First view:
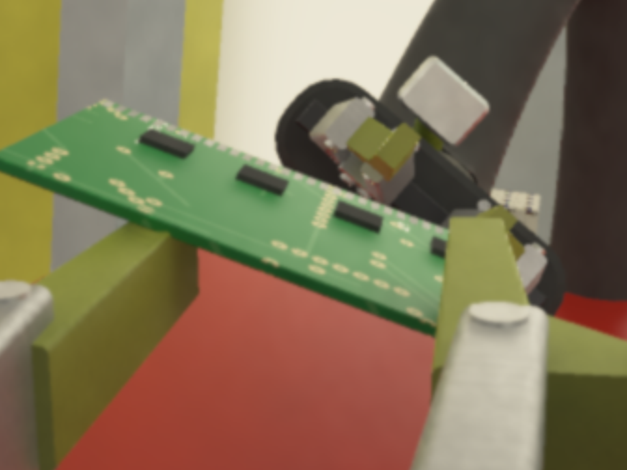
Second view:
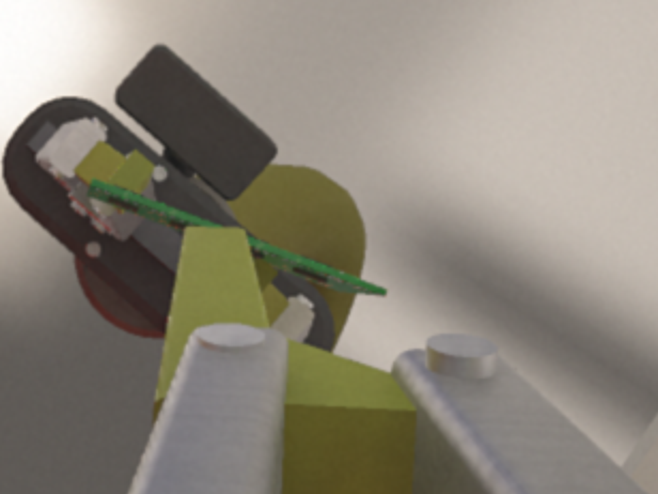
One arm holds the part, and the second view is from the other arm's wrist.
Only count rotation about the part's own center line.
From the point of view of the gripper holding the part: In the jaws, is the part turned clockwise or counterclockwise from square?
Clockwise
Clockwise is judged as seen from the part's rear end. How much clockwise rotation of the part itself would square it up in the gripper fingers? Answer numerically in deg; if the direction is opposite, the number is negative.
-20
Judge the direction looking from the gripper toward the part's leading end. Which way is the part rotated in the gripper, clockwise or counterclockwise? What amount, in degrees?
20° clockwise
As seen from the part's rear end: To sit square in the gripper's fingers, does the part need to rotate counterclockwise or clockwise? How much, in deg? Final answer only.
20° counterclockwise
